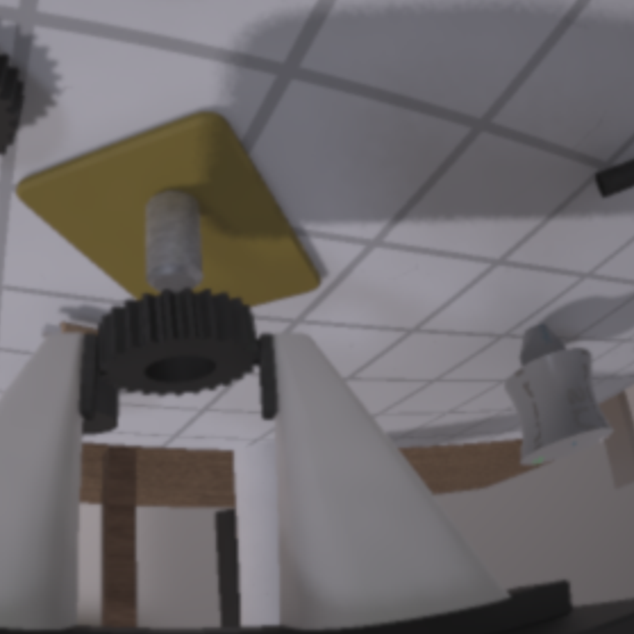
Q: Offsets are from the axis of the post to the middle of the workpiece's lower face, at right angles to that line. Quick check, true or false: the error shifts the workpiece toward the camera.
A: True
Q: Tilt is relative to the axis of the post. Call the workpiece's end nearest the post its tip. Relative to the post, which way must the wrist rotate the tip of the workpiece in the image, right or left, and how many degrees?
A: Right, 3.5 degrees
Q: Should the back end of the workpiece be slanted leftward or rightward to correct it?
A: It should be slanted leftward.
